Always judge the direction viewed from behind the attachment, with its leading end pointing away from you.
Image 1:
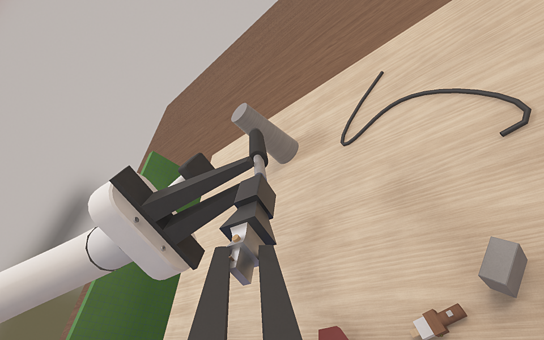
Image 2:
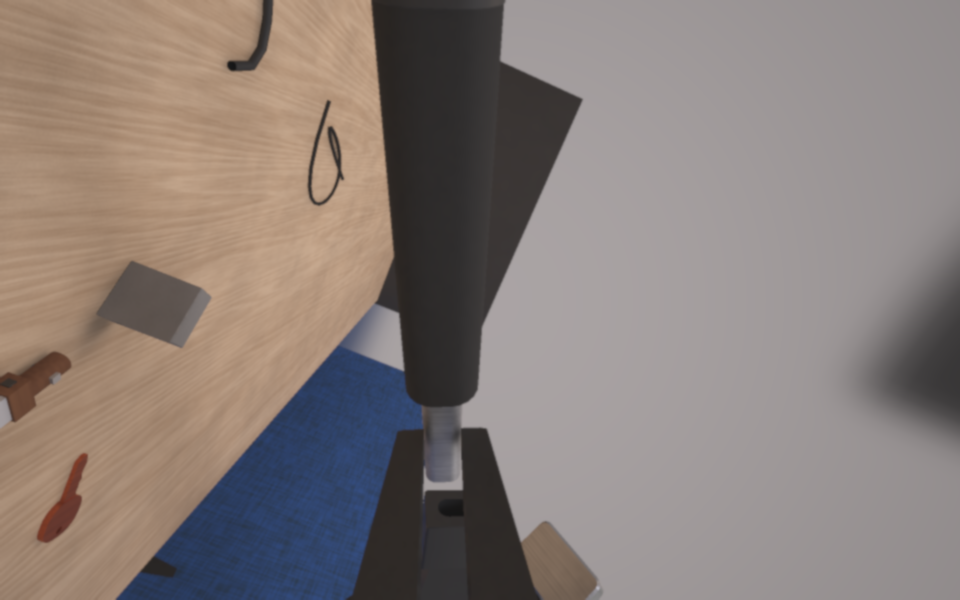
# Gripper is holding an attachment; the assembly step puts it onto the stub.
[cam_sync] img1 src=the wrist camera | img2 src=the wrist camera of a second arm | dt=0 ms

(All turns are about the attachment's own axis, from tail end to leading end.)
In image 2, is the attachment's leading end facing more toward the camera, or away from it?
toward
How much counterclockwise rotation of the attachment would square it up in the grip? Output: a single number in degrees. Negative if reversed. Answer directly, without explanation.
-32
